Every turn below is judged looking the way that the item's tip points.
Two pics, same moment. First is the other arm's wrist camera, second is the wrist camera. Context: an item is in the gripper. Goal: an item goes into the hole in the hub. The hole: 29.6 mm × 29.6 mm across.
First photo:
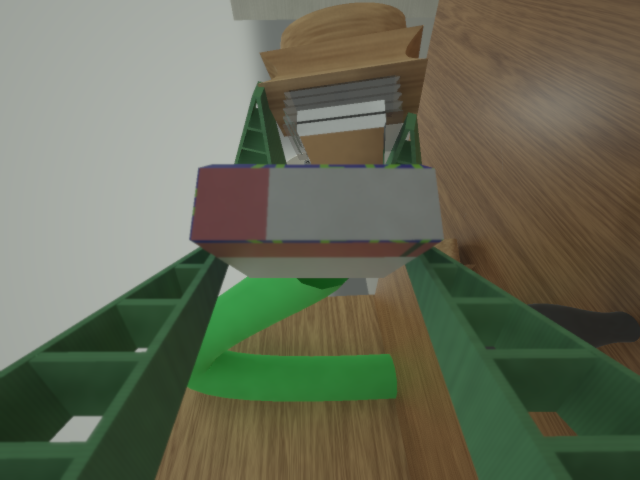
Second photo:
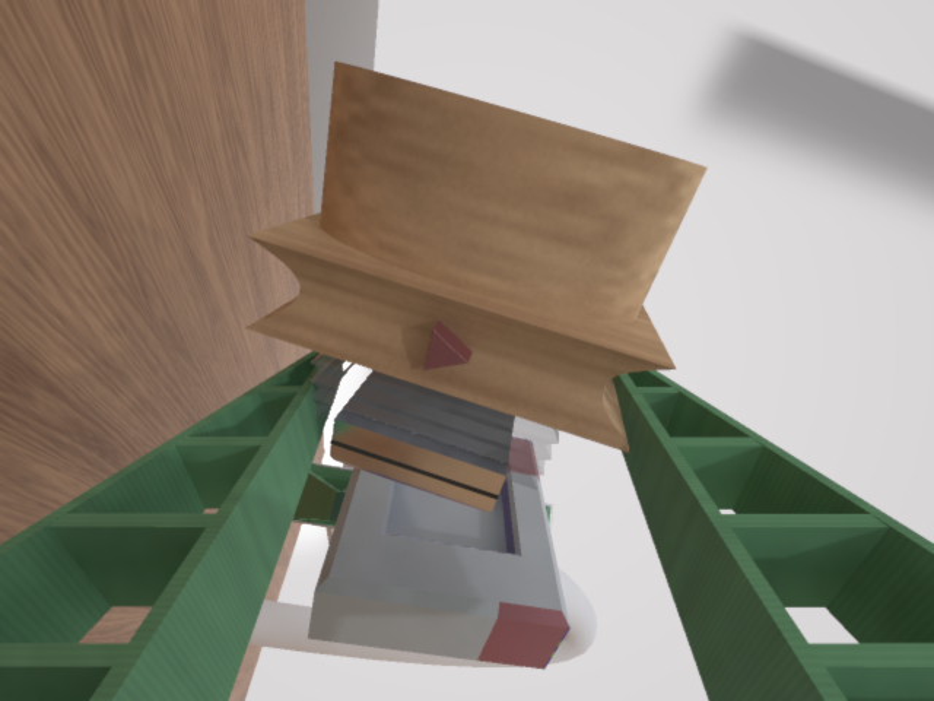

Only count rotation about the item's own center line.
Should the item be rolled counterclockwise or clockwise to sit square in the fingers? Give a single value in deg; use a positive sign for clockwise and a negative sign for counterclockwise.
-10.8
